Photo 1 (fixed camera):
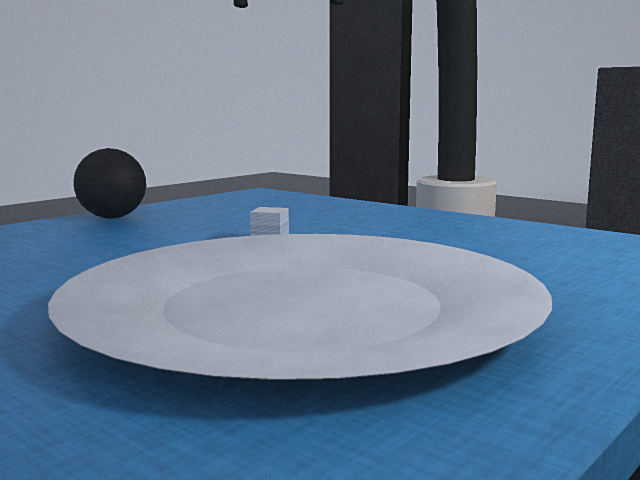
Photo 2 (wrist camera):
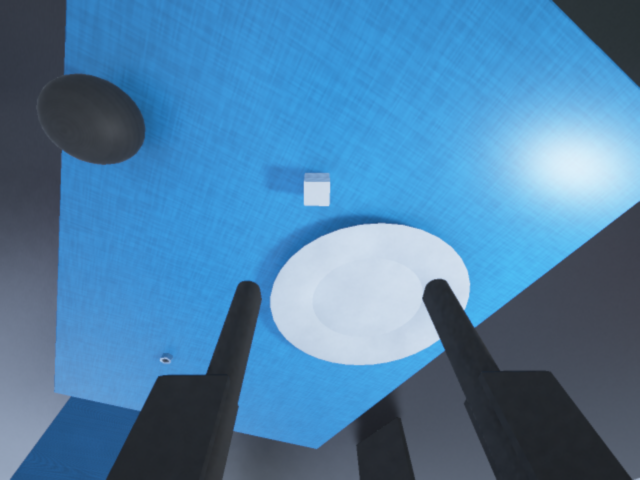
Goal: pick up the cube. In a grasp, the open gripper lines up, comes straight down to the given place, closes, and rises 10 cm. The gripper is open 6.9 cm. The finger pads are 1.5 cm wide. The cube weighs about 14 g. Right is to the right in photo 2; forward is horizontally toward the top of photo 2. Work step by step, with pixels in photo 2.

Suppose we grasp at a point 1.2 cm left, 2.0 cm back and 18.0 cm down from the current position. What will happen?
Open fingertips: (282, 181) and (349, 180)
Their height above the table: 0.5 cm
Way in: clear.
The fingers overlap it by 2.0 cm from their tips.
Width at the pads: 2.4 cm
Once gripped, the pads press on it head-on.
Weight: about 14 g
Center of mass: (316, 189), 0.8 cm horizontally from the middle of where it's gripped
The pads can hold that.
Answer: It's held firmly, and lifts cleanly.
